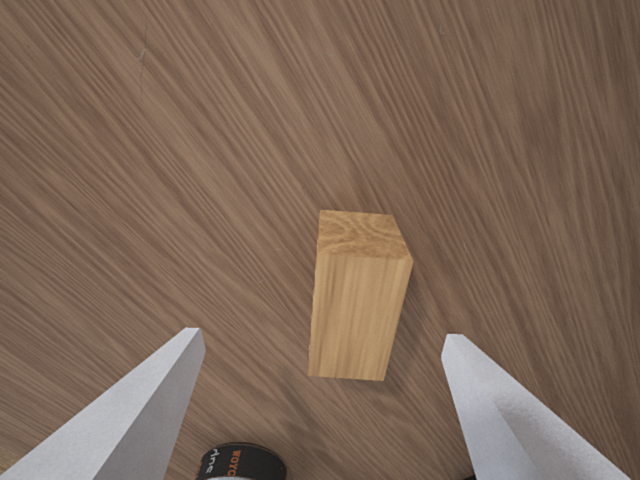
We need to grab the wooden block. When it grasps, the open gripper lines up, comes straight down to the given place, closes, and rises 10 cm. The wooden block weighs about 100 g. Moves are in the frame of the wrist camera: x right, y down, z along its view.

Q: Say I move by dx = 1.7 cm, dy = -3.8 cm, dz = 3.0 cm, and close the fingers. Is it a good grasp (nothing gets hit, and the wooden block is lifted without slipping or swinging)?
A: Yes

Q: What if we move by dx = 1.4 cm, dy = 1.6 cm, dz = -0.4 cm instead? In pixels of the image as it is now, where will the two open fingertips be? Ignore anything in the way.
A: [233, 378] and [480, 385]

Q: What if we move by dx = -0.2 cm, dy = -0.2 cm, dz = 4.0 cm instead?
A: [226, 313] and [413, 318]

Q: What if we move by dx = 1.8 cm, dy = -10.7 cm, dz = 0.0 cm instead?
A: [242, 102] and [484, 106]

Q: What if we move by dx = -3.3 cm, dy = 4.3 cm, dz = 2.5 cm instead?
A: [159, 405] and [363, 410]
